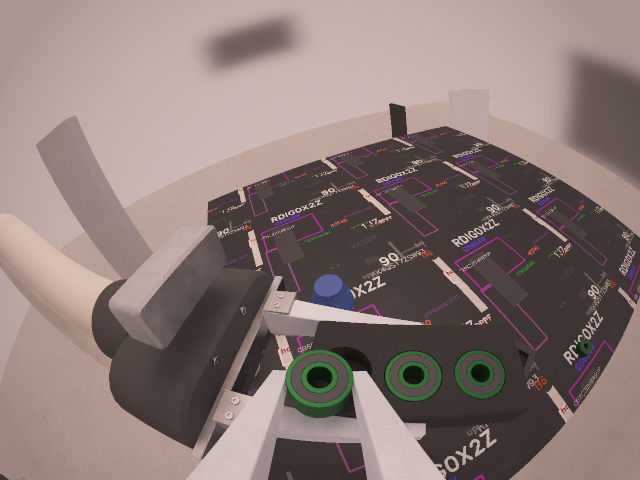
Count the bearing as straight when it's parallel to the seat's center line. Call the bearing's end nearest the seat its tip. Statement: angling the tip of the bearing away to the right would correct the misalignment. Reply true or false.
true
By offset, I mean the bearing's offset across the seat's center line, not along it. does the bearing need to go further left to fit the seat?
no
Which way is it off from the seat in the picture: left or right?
Left
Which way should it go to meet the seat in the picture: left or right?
Right
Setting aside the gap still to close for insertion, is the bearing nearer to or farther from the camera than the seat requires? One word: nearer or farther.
nearer
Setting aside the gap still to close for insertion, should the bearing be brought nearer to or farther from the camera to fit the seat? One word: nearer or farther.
farther
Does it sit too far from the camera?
No.
